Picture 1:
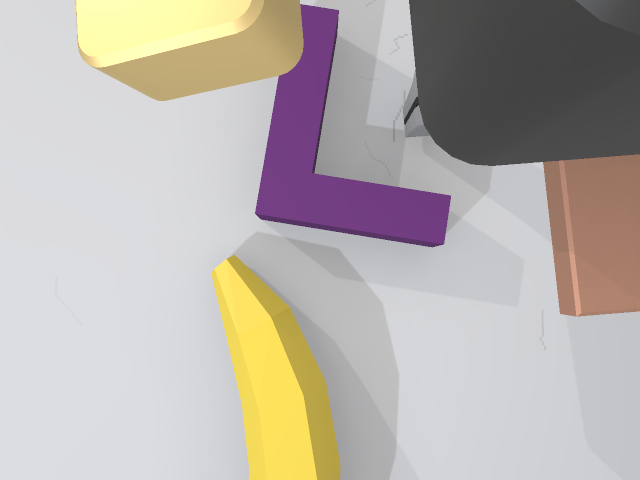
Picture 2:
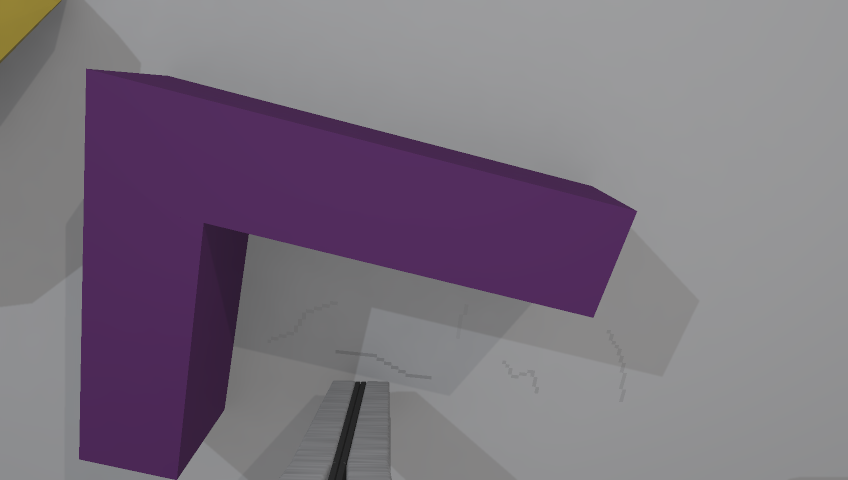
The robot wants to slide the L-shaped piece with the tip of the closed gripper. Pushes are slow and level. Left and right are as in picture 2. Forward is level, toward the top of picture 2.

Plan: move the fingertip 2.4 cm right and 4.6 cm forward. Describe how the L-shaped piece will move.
It slides, and turns counterclockwise by about 20° (seen from above).
